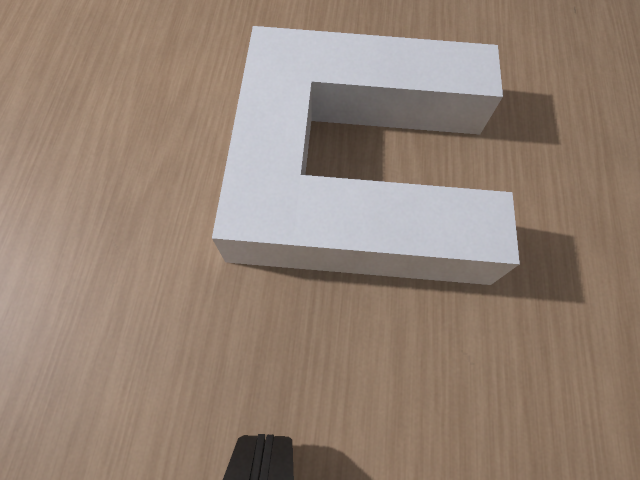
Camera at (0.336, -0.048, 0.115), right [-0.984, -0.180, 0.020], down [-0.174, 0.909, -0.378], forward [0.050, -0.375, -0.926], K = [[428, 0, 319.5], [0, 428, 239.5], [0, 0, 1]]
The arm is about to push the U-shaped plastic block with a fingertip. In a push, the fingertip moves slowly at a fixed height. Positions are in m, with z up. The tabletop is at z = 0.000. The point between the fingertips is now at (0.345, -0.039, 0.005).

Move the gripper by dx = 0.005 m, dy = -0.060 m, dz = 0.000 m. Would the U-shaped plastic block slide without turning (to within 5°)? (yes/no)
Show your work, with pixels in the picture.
The push goes from (266, 446) to (296, 212).
In the picture, it goes mostly up.
The center of mass is at (350, 148). Projected to the push's height, it's at (349, 155).
The push's line passes left of the center of mass.
Pushing up, left of the center of mass, turns it clockwise.
Answer: no

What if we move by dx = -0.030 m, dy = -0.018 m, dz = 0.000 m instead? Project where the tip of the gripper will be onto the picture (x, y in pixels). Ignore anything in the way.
(403, 390)

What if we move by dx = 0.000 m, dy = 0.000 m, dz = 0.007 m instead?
(263, 448)
